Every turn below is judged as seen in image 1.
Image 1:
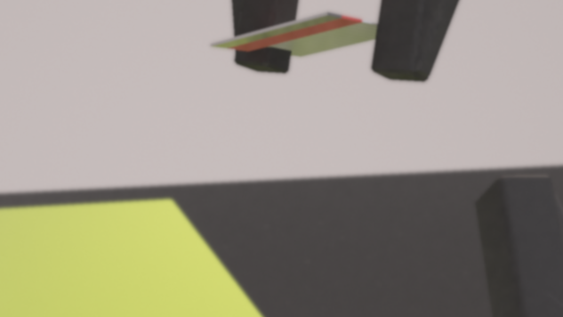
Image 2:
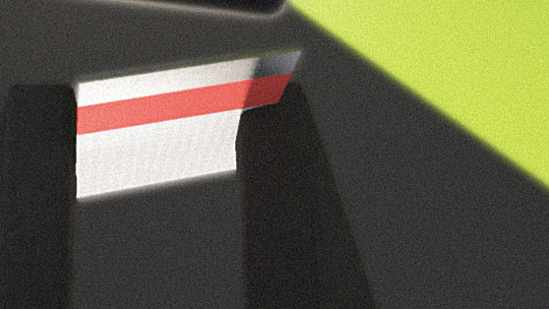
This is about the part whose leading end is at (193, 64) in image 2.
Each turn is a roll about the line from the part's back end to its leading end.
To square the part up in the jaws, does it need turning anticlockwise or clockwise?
clockwise
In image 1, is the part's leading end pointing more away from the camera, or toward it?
toward
